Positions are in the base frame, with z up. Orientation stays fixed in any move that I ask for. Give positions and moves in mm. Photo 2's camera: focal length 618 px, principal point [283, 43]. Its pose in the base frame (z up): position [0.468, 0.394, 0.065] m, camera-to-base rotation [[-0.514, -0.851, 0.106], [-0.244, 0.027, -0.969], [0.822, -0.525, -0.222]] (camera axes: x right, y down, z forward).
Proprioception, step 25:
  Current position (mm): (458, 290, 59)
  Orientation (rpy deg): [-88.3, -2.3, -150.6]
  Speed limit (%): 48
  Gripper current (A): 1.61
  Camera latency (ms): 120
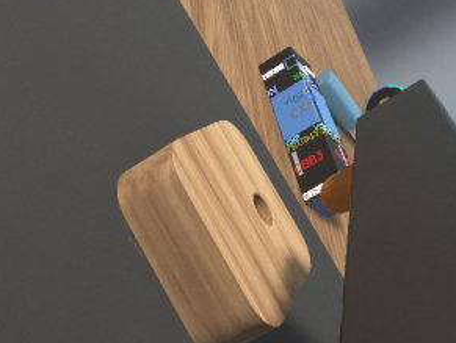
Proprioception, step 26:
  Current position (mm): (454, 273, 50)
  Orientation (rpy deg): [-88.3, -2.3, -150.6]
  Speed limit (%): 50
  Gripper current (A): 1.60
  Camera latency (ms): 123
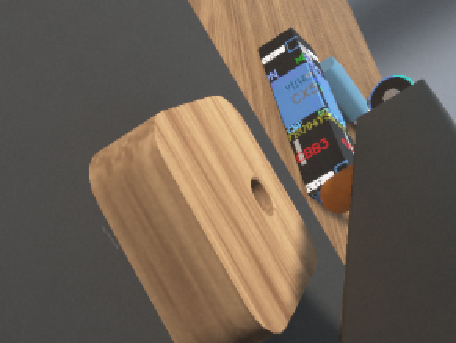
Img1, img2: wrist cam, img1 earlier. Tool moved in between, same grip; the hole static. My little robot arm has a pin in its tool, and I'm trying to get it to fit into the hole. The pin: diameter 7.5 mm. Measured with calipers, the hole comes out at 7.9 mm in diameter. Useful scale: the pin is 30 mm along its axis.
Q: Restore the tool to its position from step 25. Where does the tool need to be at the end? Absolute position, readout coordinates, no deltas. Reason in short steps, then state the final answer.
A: Now at (454, 273, 50)
Move by (4, 17, 9)
x: 454 + 4 = 458
y: 273 + 17 = 290
z: 50 + 9 = 59
So: (458, 290, 59)
